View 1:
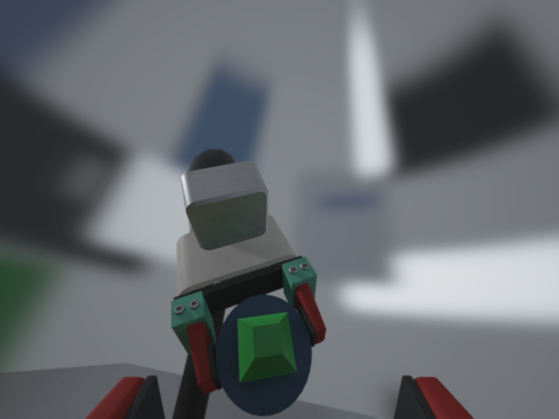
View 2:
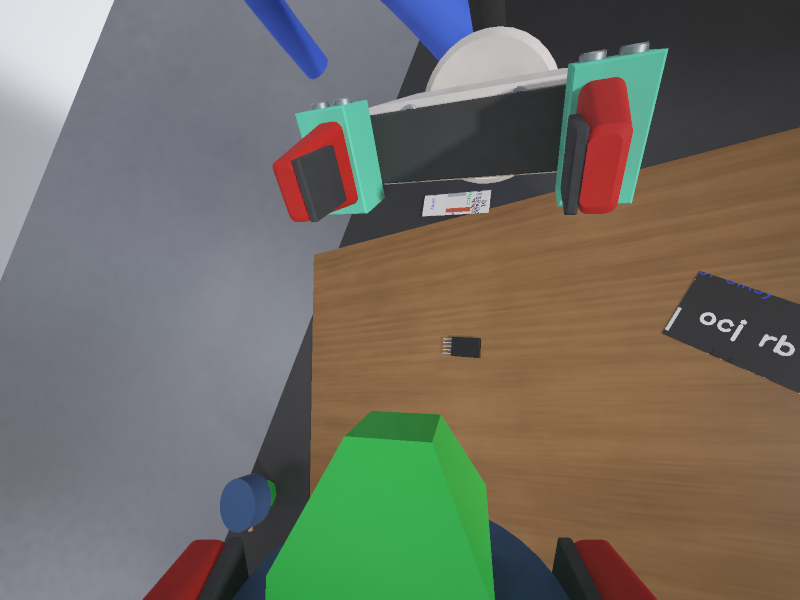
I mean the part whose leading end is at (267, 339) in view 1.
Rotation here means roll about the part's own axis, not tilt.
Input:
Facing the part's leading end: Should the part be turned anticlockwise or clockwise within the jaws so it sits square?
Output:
Anticlockwise
